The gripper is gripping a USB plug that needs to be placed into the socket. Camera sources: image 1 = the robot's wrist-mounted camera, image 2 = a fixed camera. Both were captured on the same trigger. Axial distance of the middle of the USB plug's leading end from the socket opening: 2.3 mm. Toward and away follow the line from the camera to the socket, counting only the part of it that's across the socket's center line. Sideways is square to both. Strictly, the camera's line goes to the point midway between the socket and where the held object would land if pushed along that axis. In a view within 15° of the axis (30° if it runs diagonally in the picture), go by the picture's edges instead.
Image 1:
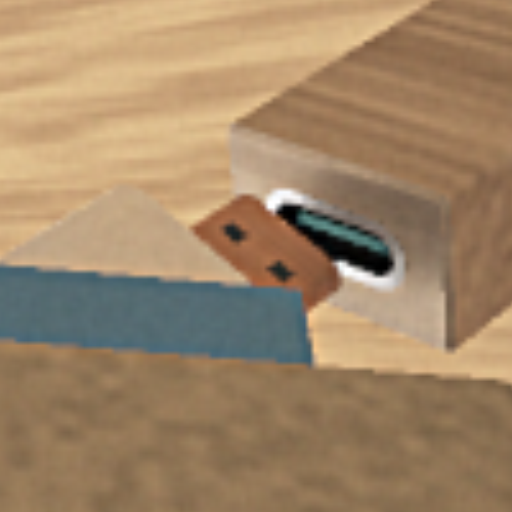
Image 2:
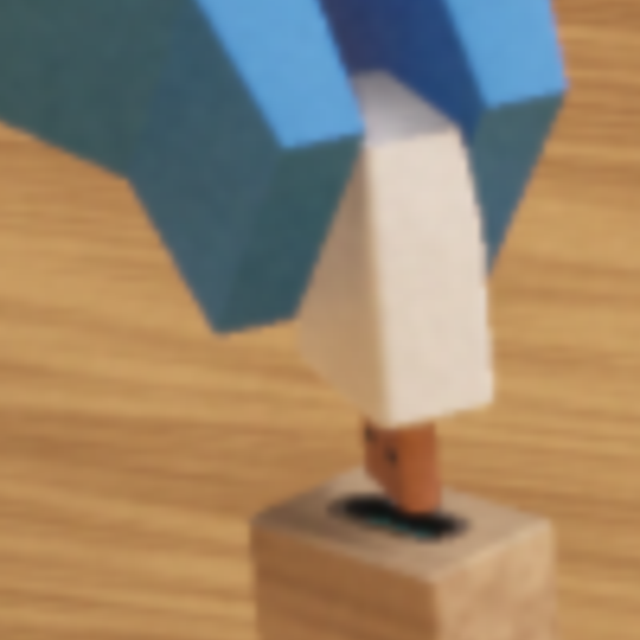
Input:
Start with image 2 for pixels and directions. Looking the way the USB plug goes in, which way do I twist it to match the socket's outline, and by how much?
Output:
Counterclockwise, 24°
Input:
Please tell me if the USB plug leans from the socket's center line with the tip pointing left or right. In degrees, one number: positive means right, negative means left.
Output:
0
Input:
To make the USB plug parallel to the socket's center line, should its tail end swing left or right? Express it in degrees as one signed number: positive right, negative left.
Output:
0
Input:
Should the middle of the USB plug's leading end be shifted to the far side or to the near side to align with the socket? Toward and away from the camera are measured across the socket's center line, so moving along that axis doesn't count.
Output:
far side
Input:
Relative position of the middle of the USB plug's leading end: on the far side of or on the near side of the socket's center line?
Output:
near side
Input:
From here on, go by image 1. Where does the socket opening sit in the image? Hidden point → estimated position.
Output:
(333, 238)
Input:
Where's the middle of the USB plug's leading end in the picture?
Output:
(290, 240)
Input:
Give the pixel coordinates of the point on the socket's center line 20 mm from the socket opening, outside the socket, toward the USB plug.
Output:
(89, 408)
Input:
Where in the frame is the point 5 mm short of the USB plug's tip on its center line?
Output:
(232, 279)
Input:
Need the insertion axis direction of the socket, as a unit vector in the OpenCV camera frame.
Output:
[0.73, -0.45, 0.52]
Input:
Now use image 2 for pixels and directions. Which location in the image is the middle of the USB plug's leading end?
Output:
(403, 490)
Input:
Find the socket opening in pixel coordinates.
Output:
(398, 517)
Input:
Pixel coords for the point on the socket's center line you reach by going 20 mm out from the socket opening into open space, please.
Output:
(374, 208)
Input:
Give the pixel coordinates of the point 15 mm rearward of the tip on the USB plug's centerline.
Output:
(385, 258)
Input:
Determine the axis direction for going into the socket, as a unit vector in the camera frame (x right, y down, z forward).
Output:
[0.05, 0.96, 0.28]
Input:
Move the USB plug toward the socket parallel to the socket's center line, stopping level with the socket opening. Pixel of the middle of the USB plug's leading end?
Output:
(406, 525)
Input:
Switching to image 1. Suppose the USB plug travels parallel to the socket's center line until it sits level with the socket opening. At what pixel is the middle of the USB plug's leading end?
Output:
(316, 223)
